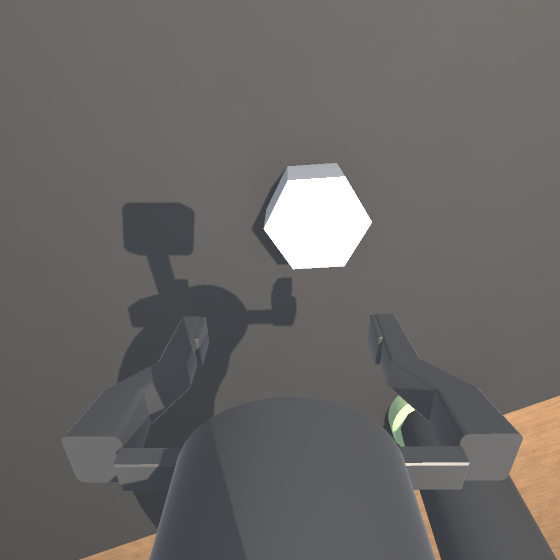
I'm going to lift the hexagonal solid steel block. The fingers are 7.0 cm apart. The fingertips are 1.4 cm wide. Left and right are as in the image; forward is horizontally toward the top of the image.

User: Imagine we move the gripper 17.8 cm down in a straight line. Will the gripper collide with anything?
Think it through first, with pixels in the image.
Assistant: Path of the gripper's tip: [287, 328] to [286, 207]
Height above the table: 15.7 cm to -2.1 cm
After 11.2 cm, a finger hits the hexagonal solid steel block at [338, 226].
Answer: Yes
